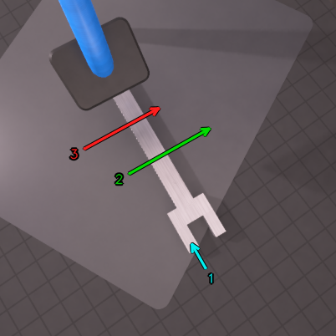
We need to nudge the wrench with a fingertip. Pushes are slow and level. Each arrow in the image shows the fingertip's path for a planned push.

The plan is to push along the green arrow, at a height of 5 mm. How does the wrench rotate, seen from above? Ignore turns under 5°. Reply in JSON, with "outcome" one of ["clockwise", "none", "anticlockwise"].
{"outcome": "anticlockwise"}
